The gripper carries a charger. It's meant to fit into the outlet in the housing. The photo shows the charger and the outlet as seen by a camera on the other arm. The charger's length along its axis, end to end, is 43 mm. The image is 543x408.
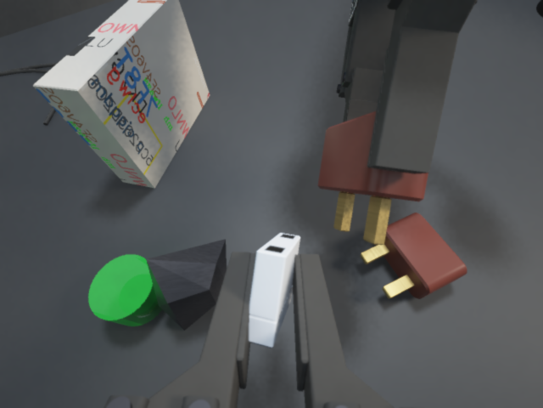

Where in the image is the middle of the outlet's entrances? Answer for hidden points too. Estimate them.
(282, 242)
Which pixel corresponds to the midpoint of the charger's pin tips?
(355, 235)
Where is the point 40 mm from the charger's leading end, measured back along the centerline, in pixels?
(372, 132)
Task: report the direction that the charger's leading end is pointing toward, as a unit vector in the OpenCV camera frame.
[-0.14, 0.99, 0.08]
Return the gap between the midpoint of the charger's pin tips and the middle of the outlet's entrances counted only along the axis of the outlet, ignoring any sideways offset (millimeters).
2.3 mm
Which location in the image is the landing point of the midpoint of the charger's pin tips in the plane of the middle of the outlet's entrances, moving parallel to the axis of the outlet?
(354, 241)
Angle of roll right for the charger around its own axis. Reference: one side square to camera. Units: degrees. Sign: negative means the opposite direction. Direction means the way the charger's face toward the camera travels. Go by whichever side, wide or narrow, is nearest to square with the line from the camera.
34
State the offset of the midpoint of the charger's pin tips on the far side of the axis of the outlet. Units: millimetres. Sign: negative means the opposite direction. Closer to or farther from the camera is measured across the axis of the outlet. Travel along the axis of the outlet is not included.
24.9
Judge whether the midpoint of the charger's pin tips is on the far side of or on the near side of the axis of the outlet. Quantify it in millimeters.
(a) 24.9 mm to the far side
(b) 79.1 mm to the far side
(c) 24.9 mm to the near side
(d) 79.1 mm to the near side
a
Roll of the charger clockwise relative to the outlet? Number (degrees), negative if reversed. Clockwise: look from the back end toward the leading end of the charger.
-28
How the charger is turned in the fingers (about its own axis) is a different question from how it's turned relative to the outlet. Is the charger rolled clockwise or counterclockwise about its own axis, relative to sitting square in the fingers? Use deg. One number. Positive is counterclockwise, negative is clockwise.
19
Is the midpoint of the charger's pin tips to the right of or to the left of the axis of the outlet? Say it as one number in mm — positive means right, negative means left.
24.6
